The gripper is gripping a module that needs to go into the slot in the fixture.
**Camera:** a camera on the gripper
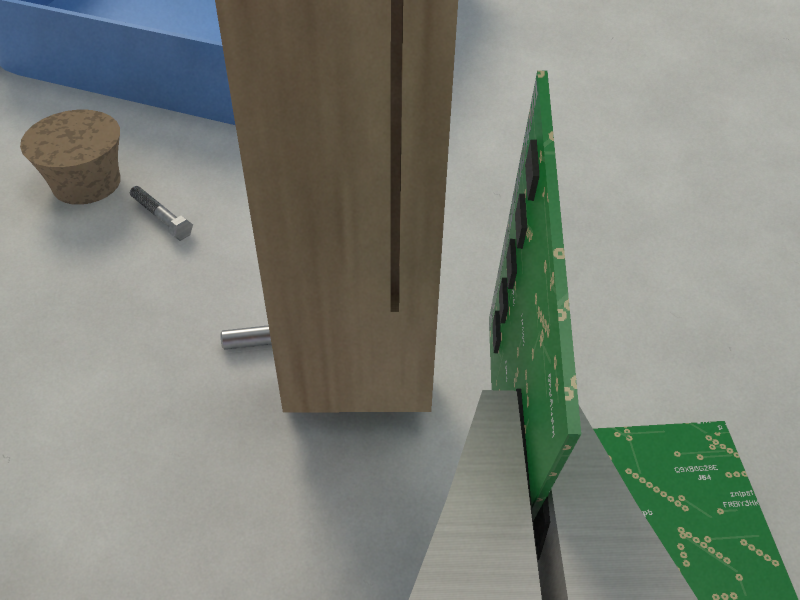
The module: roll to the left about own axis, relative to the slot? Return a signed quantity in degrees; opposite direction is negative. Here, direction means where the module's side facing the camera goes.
1
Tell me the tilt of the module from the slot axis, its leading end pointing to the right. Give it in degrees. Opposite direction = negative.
3
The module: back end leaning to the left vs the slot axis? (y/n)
yes
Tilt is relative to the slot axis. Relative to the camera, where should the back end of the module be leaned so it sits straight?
Toward the camera
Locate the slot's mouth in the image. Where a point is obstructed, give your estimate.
(395, 182)
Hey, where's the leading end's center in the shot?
(511, 221)
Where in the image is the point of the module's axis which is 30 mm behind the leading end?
(519, 356)
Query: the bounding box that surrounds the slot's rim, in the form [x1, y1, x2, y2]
[390, 5, 403, 308]
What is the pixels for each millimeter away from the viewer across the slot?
3.6
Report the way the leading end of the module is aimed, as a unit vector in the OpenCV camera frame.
[0.02, -0.87, 0.49]
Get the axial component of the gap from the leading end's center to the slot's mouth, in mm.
16 mm
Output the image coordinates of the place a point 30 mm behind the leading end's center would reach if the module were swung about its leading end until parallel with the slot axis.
(529, 335)
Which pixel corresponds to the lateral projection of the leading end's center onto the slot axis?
(396, 231)
